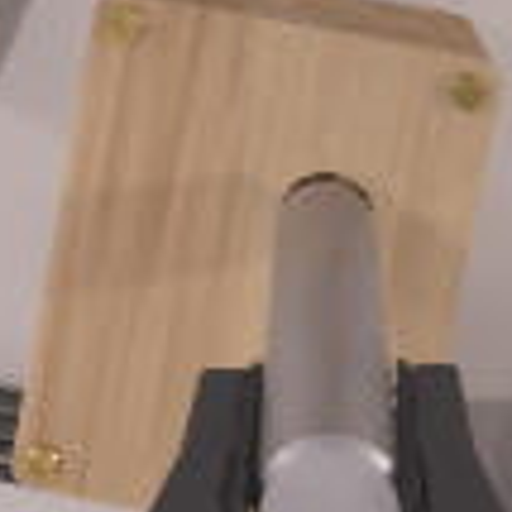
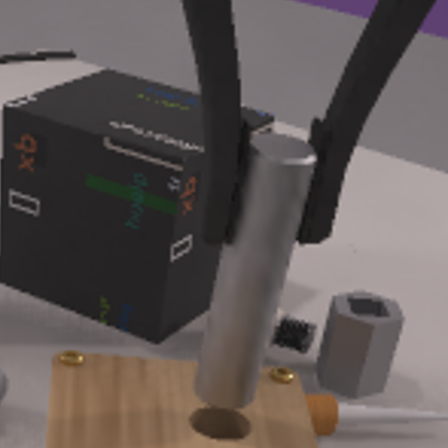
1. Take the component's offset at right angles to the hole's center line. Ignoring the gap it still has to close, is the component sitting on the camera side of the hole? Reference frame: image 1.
Yes
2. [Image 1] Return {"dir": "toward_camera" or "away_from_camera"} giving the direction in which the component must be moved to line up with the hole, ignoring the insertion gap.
{"dir": "away_from_camera"}
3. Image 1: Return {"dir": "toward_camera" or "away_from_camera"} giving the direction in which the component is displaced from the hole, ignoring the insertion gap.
{"dir": "toward_camera"}
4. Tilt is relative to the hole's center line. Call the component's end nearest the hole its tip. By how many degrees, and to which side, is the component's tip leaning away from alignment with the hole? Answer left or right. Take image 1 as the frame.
2 degrees, left
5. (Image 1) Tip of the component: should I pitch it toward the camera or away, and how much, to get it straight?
Away, 3°
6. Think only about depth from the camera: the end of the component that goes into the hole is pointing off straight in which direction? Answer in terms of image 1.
Toward the camera
